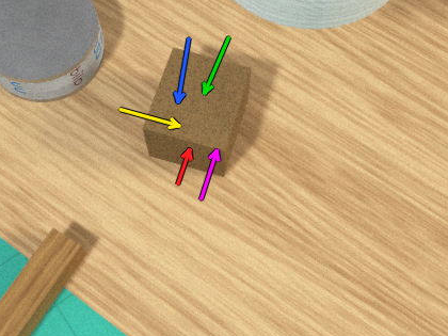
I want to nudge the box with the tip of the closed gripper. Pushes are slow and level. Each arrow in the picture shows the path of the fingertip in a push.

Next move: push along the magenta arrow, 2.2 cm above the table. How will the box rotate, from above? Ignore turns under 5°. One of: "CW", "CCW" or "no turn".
CCW
